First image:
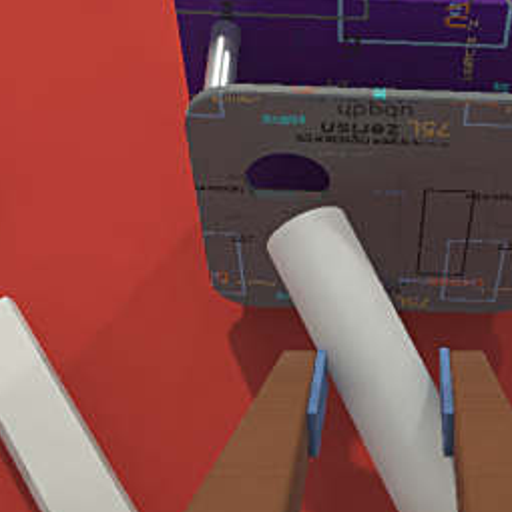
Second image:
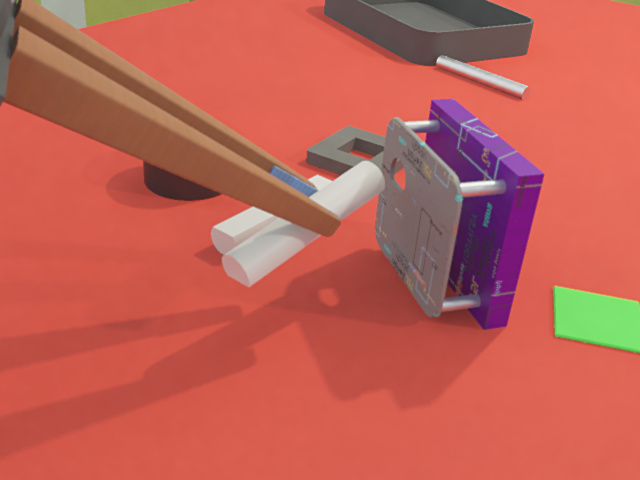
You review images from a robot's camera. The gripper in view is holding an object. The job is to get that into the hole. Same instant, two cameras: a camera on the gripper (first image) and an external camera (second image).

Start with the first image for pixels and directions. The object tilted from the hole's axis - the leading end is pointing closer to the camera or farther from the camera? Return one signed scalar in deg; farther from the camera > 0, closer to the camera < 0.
-11.7
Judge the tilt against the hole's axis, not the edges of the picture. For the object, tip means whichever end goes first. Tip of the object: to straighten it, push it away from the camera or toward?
Away
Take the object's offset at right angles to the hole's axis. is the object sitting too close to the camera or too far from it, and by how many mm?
too close to the camera, 3.1 mm
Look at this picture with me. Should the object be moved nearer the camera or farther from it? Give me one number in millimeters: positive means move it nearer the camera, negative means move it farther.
-3.1 mm
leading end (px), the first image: (305, 231)
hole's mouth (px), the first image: (287, 182)
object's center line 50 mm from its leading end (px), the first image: (440, 493)
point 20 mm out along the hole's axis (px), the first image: (280, 273)
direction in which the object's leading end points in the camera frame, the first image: [-0.45, -0.85, 0.27]
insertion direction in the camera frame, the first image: [0.00, -0.84, 0.54]
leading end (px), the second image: (371, 177)
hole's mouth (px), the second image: (397, 176)
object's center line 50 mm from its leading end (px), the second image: (279, 241)
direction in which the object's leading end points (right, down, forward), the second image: [0.70, -0.51, 0.51]
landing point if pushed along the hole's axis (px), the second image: (402, 174)
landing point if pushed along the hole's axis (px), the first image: (309, 172)
